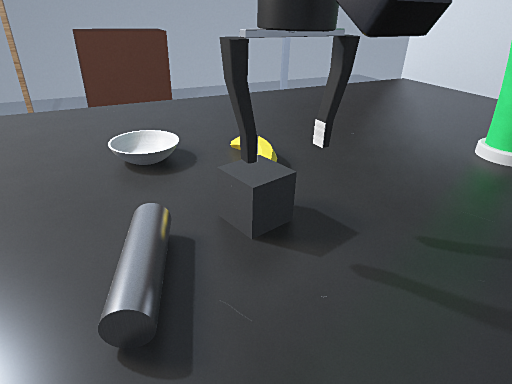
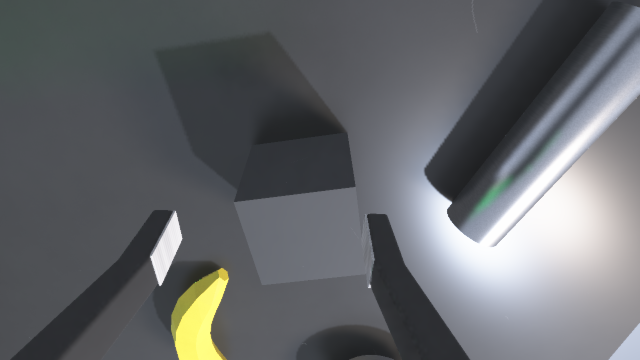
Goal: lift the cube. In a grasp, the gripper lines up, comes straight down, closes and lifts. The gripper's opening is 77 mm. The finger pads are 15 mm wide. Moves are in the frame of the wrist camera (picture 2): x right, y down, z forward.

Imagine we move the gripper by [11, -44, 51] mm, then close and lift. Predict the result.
The fingers miss it, and close on air.

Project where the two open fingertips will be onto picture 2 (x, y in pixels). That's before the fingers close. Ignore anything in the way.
[232, 134] and [370, 137]

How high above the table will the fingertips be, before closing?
26 mm
